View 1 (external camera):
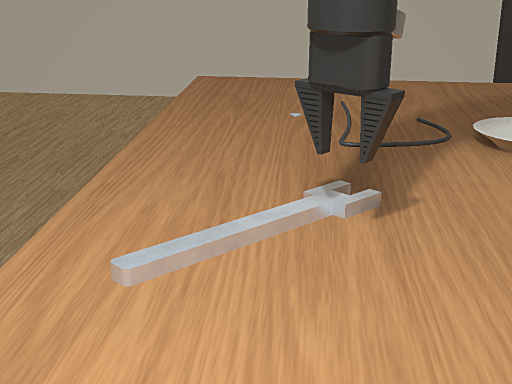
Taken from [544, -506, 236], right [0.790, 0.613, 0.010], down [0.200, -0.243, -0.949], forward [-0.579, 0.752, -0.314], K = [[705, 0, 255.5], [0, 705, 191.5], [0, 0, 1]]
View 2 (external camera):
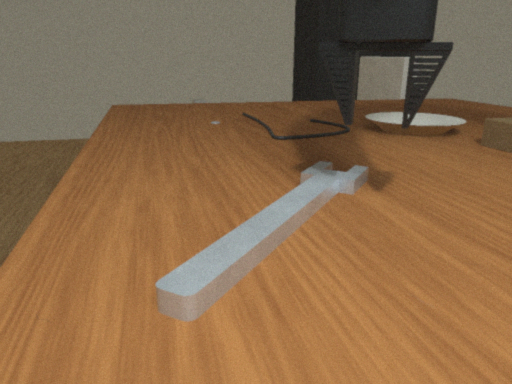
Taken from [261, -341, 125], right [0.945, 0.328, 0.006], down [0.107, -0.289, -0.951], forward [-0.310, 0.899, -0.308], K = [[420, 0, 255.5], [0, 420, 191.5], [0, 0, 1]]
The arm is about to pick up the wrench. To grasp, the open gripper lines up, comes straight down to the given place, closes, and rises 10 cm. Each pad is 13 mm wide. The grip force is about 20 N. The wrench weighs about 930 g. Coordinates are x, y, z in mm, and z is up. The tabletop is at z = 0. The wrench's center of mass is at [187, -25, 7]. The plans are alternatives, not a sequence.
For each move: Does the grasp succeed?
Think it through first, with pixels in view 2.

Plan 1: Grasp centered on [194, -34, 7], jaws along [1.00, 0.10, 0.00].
Open fingertips: [277, 210] and [326, 214]
Their height above the table: 7 mm
Way in: a finger hits the wrench at [276, 205].
Answer: No.

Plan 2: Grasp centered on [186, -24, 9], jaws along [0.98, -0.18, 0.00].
Open fingertips: [274, 200] and [317, 208]
Their height above the table: 9 mm
Way in: clear.
The fingers overlap it by 5 mm from their tips.
Width at the pads: 24 mm
Once gripped, the pads press on it head-on.
Weight: about 930 g
Center of mass: [295, 207], 1 mm horizontally from the middle of where it's gripped
The pads can hold that.
Answer: Yes.

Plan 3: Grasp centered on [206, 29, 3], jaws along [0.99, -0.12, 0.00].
Open fingertips: [309, 192] and [350, 198]
Their height above the table: 3 mm
Way in: a finger hits the wrench at [307, 183].
Answer: No.

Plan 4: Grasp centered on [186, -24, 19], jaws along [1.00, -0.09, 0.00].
Open fingertips: [273, 189] and [319, 196]
Their height above the table: 19 mm
Way in: clear.
Between the pads: nothing. They close 5 mm short of it.
Answer: No.

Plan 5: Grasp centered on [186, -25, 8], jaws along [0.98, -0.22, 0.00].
Open fingertips: [273, 202] and [316, 210]
Their height above the table: 8 mm
Way in: clear.
The fingers overlap it by 6 mm from their tips.
Width at the pads: 25 mm
Once gripped, the pads press on it head-on.
Weight: about 930 g
Center of mass: [295, 207], 1 mm horizontally from the middle of where it's gripped
The pads can hold that.
Answer: Yes.
